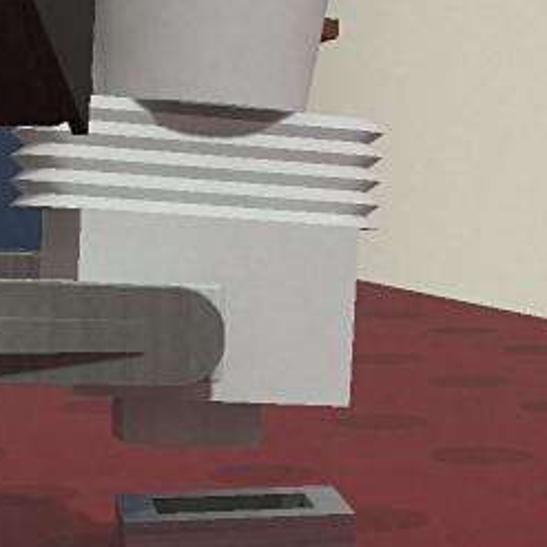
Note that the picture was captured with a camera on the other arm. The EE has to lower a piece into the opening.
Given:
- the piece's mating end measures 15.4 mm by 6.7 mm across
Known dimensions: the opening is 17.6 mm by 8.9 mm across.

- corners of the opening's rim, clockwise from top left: (151, 498), (304, 492), (315, 507), (157, 514)

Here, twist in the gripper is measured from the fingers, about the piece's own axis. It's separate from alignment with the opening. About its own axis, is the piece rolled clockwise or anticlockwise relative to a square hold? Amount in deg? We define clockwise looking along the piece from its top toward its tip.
11° anticlockwise
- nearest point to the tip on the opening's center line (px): (231, 440)
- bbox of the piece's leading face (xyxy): [114, 437, 255, 447]

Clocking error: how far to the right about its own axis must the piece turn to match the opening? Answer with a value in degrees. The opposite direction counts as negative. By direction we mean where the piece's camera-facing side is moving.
-6

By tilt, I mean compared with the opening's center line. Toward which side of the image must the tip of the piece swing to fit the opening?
Right

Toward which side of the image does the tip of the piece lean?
Left

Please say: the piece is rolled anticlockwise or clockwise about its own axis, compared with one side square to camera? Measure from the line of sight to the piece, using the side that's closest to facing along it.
anticlockwise
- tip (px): (185, 442)
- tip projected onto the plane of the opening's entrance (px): (186, 505)

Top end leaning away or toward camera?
away

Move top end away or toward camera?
toward
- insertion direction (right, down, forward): [-0.01, 0.98, 0.21]
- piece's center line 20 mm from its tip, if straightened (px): (180, 262)
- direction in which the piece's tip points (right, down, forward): [-0.06, 0.99, 0.12]
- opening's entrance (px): (232, 503)
